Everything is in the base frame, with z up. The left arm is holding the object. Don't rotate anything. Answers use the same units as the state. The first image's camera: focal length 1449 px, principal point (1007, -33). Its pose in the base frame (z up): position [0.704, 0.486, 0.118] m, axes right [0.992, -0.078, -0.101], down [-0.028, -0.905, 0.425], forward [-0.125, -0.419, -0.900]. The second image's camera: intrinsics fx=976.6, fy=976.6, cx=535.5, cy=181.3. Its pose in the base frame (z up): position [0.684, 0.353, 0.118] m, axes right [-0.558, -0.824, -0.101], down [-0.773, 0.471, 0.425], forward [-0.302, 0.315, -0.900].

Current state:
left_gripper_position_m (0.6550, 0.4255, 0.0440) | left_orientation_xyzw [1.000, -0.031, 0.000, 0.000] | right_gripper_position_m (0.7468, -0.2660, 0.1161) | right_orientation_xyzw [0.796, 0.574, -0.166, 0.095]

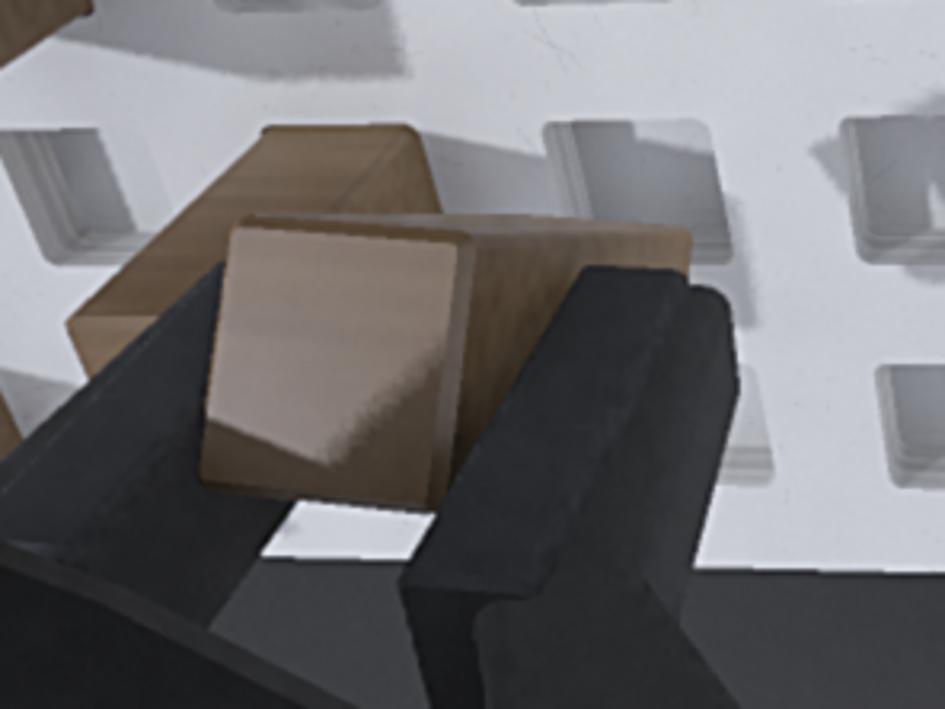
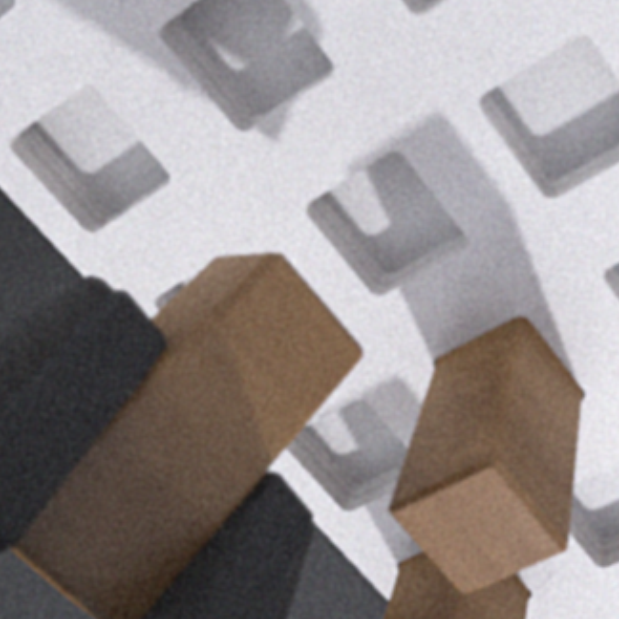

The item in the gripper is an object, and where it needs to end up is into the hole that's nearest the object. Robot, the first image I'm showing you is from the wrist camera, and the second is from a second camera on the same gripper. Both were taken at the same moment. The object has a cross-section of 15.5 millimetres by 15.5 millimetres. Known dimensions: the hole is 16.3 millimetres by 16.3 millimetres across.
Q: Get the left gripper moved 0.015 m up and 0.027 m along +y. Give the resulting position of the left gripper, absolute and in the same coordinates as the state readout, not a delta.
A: (0.6550, 0.4525, 0.0590)
